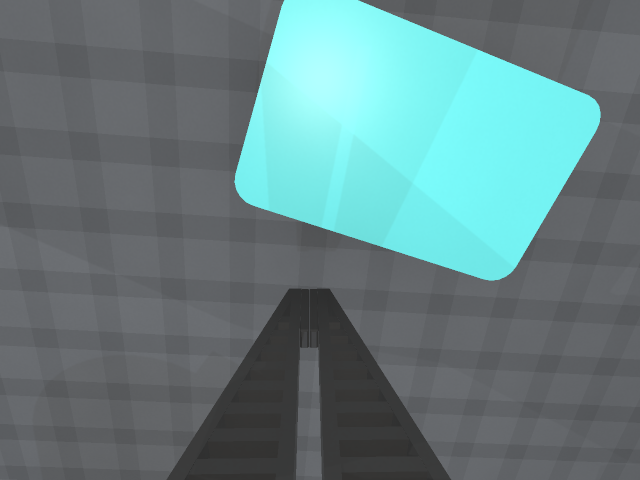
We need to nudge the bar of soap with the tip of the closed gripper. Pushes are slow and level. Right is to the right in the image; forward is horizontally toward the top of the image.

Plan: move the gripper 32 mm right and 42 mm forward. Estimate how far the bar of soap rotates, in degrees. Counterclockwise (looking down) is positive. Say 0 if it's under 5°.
22
